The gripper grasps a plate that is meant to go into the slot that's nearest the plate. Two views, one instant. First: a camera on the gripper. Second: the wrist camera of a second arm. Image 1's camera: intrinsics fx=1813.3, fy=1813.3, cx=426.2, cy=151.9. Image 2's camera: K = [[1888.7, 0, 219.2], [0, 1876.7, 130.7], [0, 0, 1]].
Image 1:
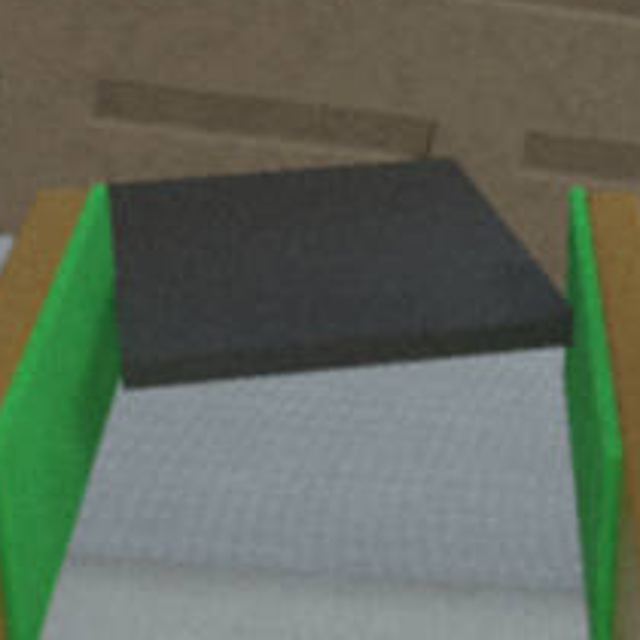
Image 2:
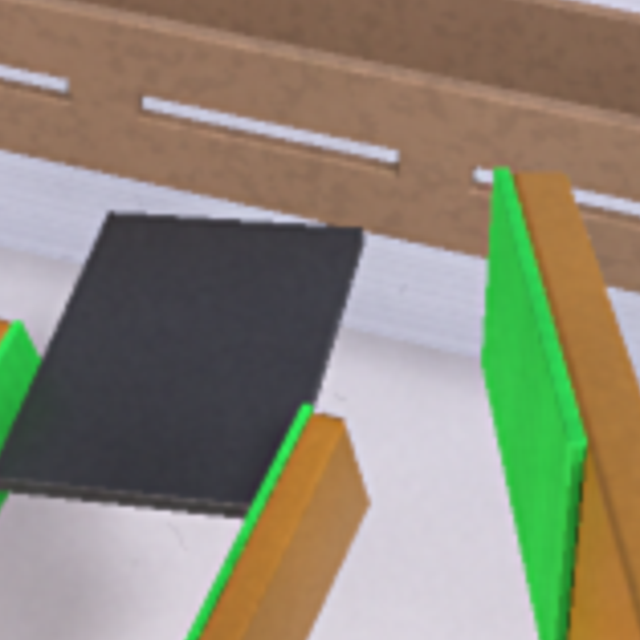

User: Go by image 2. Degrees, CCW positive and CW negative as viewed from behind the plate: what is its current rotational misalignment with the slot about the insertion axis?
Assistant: 11°

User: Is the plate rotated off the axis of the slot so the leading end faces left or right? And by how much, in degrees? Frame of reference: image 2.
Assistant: 0°

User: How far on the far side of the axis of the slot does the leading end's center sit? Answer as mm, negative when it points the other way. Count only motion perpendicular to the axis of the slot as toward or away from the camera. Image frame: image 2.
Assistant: 0.1

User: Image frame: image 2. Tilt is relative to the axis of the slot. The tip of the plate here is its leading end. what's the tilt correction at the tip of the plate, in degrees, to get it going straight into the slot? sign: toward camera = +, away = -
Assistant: +7°

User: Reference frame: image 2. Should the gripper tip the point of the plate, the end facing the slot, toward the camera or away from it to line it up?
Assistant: Toward the camera
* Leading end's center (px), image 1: (281, 182)
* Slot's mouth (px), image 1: (266, 122)
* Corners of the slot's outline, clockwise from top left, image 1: (97, 82), (435, 124), (428, 161), (92, 121)
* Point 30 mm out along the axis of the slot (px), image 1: (292, 253)
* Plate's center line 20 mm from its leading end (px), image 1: (312, 253)
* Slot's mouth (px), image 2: (265, 135)
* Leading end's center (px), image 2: (234, 225)
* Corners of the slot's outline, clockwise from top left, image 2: (137, 97), (397, 153), (395, 174), (139, 118)
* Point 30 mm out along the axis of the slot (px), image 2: (192, 327)
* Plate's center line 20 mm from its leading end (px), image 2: (188, 348)
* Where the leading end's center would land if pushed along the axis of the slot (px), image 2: (268, 137)
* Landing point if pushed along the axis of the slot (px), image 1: (270, 124)
